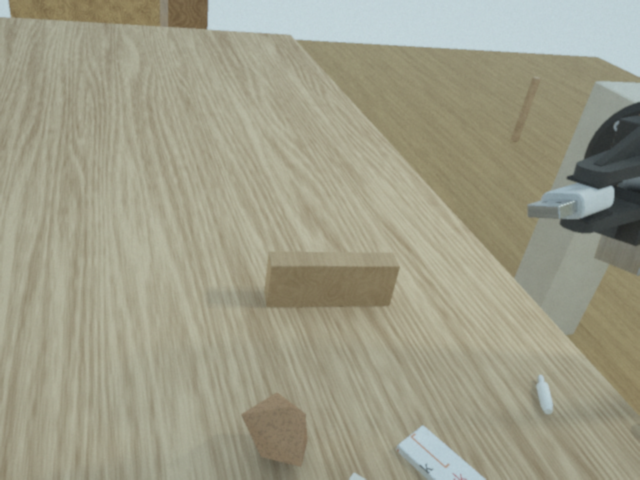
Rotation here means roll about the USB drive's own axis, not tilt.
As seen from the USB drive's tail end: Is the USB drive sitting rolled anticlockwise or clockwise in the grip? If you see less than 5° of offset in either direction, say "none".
Clockwise
